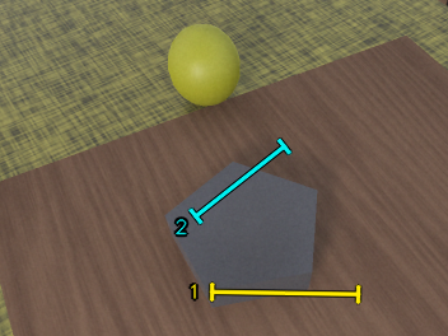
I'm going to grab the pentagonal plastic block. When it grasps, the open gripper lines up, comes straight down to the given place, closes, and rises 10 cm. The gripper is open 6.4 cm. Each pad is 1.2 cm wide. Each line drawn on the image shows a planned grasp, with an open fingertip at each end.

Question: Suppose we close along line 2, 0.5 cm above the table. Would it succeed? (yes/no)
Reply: no
